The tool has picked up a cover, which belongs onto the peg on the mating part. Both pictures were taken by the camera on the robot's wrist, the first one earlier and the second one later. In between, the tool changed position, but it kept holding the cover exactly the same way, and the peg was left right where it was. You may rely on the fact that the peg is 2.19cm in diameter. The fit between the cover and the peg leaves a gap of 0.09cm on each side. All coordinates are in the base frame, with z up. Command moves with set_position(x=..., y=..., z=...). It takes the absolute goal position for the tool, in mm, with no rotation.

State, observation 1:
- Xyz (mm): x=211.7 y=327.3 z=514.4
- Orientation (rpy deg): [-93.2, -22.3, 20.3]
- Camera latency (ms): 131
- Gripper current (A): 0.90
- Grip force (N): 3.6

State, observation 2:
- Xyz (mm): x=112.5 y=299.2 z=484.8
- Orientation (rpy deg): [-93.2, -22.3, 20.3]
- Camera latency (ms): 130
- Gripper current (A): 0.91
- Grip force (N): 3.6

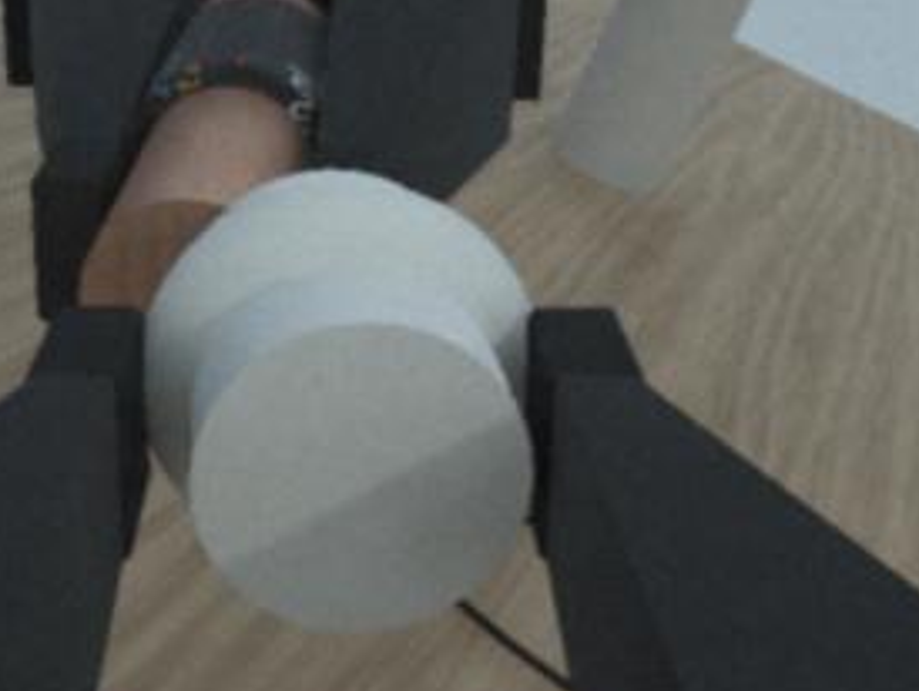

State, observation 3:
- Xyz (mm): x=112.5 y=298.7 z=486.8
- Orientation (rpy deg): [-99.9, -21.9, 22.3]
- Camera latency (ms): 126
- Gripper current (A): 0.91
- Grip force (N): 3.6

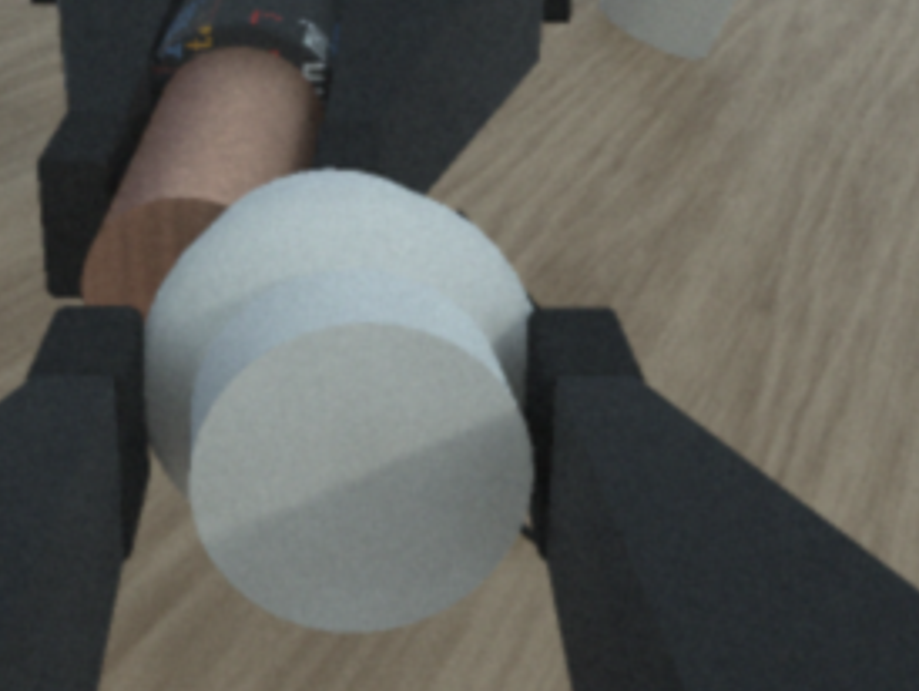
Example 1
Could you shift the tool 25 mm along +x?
set_position(x=137.5, y=298.7, z=486.8)
